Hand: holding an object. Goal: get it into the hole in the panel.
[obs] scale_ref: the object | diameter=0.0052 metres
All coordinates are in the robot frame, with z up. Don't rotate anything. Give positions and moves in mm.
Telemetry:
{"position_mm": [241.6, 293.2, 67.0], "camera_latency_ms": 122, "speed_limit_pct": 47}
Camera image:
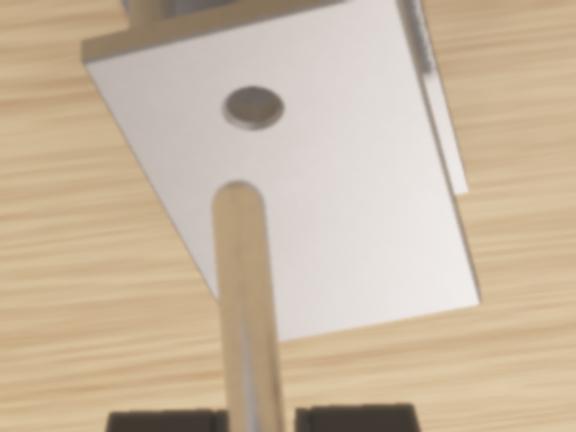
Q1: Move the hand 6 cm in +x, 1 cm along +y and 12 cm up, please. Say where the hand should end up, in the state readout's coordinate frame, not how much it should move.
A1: [301.6, 303.2, 187.0]

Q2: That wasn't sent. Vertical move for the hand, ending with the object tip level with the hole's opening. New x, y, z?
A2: [241.6, 293.2, 50.8]
